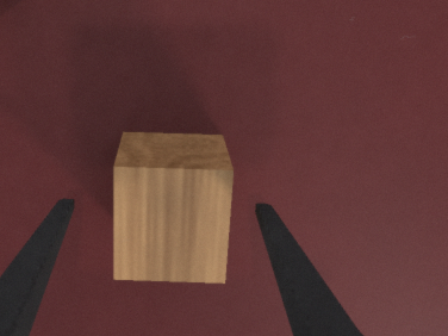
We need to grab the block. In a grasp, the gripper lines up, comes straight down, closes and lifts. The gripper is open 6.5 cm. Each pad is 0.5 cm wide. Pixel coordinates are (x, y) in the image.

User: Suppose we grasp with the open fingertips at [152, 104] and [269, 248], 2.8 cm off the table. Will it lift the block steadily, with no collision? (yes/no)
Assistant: no
